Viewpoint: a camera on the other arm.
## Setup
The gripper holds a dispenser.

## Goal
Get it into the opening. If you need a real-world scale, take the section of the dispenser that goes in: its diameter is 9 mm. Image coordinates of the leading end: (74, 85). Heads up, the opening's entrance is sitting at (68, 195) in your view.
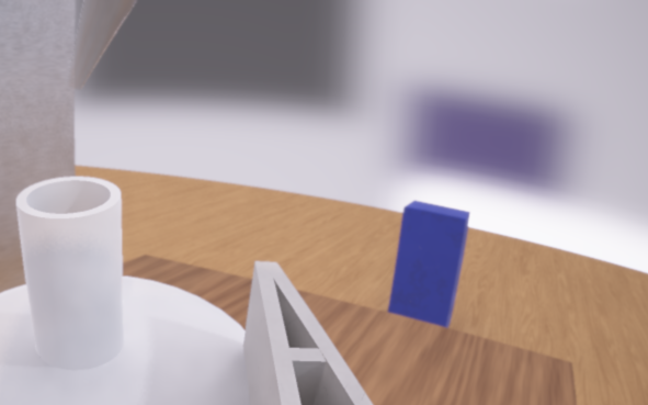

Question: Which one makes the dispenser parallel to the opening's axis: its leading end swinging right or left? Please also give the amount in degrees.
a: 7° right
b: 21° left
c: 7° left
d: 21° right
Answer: d

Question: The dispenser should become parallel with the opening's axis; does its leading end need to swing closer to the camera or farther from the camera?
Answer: closer

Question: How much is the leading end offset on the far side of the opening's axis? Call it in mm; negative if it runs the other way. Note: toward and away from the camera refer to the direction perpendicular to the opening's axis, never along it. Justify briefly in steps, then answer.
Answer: Leading end at (74, 85), opening at (68, 195)
Gap along the axis ≈ 15.3 mm
Pushed straight in, it lands at (79, 206)
Its miss has a component of 11.7 px closer to the camera
Scale that way ≈ 3.15 px/mm
Offset = 11.7 / 3.15 = 3.7 mm
Answer: -3.7

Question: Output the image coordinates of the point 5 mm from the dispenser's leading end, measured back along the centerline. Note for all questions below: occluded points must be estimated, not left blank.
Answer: (89, 46)

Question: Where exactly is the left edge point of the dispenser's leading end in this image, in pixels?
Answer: (66, 83)

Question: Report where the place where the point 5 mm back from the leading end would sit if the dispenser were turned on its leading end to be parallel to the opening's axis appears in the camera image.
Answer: (72, 42)

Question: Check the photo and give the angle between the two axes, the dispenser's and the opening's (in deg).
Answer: 23
